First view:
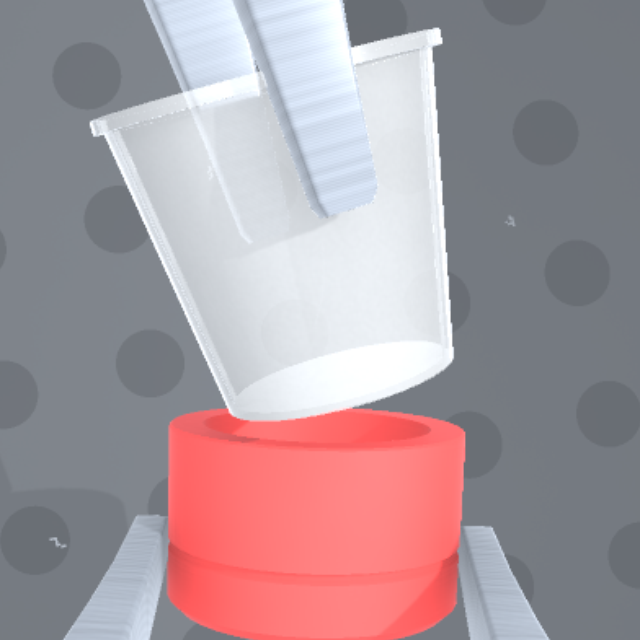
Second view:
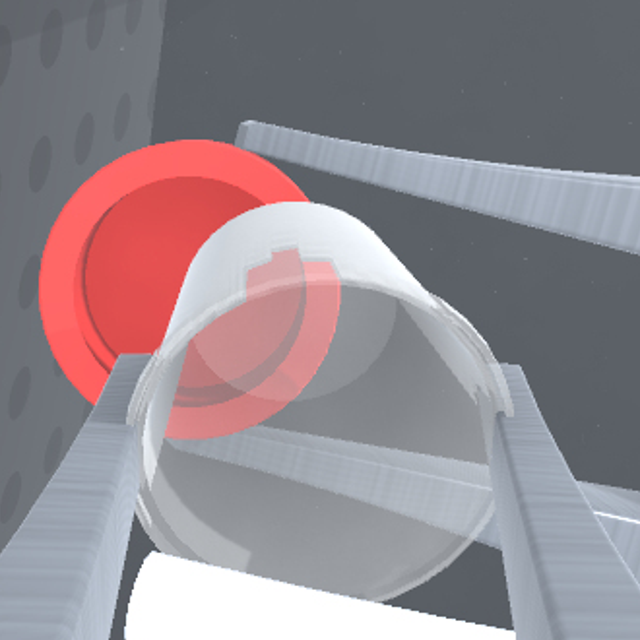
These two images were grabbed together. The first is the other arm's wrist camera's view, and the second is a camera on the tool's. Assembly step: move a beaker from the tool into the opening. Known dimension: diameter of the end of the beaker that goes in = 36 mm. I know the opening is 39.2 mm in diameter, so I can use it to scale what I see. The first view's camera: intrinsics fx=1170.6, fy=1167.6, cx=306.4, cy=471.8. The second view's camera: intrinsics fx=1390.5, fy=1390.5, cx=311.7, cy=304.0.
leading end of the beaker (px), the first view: (340, 380)
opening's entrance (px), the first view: (317, 424)
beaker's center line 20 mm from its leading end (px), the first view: (308, 256)
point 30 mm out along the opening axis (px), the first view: (323, 247)
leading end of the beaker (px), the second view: (292, 305)
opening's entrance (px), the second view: (190, 292)
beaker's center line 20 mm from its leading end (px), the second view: (303, 361)
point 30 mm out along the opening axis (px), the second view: (182, 317)
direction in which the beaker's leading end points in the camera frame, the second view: [-0.10, -0.42, 0.90]
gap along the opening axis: 9 mm
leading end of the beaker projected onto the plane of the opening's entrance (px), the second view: (290, 298)
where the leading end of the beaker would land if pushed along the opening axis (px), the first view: (338, 440)

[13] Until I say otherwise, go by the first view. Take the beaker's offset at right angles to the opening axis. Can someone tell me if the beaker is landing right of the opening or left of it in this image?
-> It's landing right of it.

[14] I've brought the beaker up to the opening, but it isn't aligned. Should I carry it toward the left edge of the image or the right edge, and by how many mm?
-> The left edge, 4 mm

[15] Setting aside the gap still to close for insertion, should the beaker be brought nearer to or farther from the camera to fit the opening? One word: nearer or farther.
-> farther

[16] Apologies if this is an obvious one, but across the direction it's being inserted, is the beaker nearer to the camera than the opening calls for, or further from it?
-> nearer

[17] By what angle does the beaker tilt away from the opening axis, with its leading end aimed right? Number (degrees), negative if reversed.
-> 16

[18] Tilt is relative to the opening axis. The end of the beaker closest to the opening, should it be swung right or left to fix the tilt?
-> It should be swung left.

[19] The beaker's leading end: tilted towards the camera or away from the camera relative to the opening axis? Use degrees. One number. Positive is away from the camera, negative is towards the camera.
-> 8

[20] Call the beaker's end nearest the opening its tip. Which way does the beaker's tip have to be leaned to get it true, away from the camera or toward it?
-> Toward
